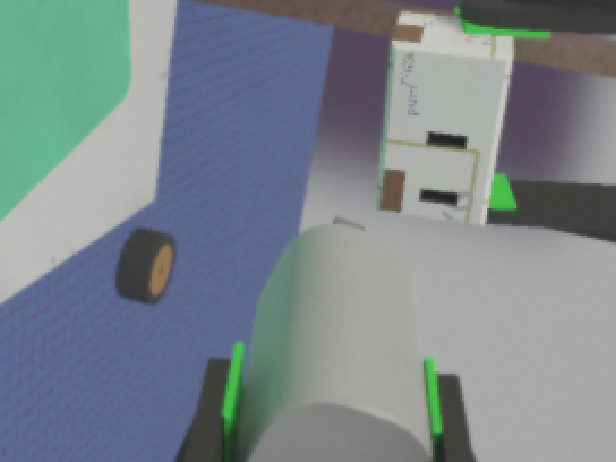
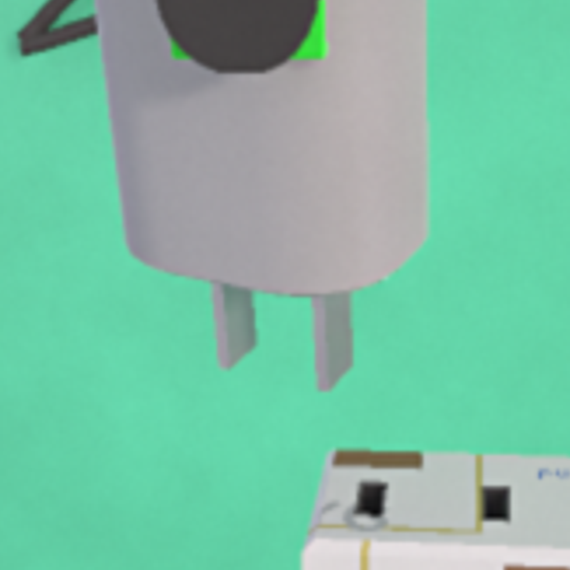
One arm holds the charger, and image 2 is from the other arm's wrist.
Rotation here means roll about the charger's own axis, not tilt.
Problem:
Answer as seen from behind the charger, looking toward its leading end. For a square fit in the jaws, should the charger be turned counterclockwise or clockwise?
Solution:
Counterclockwise
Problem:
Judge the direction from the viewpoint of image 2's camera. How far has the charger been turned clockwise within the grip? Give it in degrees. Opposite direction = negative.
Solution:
21
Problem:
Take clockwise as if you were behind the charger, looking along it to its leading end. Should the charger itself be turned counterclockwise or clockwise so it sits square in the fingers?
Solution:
Counterclockwise
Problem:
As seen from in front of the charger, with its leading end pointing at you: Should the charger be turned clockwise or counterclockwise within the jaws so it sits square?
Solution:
Clockwise
